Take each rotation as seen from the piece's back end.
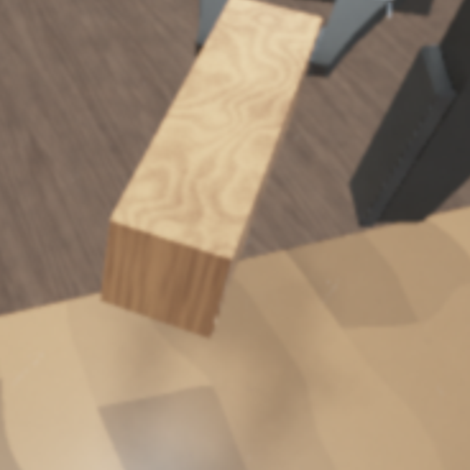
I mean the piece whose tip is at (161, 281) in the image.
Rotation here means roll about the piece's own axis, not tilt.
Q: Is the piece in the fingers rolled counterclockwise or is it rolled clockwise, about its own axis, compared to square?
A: Counterclockwise
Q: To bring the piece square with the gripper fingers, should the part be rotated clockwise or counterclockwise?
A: Clockwise
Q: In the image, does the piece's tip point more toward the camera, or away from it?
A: Toward
